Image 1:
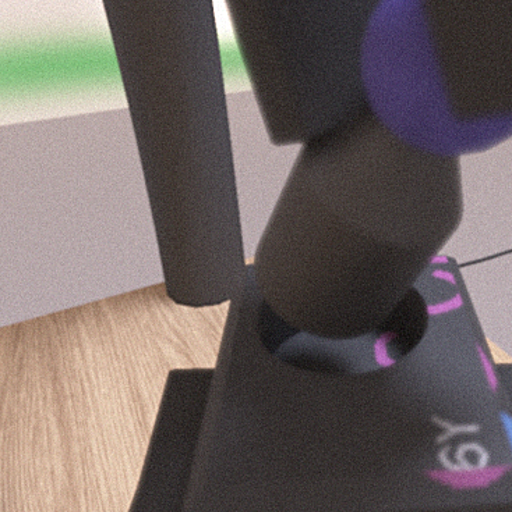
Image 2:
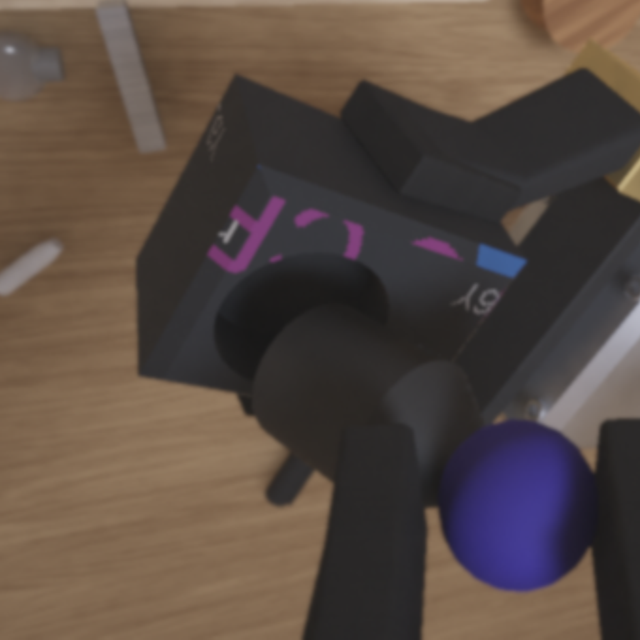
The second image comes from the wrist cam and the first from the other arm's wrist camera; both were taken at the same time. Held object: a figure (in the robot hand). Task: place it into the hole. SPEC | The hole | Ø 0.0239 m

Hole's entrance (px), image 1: [342, 312]
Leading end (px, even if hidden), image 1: [325, 275]
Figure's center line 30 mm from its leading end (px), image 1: [429, 104]
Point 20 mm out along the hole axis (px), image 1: [338, 182]
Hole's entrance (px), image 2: [304, 322]
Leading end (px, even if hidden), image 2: [313, 370]
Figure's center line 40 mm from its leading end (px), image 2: [554, 525]
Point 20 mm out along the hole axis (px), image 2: [334, 432]
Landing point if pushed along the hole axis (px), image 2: [303, 335]
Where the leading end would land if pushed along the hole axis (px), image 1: [327, 318]

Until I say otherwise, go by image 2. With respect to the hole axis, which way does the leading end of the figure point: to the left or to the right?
Left

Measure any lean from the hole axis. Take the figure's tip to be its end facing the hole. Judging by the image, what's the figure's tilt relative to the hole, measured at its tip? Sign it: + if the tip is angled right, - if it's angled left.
-29°

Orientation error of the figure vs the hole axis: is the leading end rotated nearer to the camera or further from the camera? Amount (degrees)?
Further, 6 degrees

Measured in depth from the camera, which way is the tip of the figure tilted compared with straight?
Away from the camera

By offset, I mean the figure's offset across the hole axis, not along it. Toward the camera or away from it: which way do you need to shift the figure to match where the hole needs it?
Toward

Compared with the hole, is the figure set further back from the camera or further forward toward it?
Further back

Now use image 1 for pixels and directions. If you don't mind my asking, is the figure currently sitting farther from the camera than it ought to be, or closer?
closer

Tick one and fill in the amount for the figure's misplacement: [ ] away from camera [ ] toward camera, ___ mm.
Toward camera, 1 mm

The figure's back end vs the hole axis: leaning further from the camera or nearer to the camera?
Nearer

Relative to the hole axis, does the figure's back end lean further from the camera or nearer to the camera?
Nearer
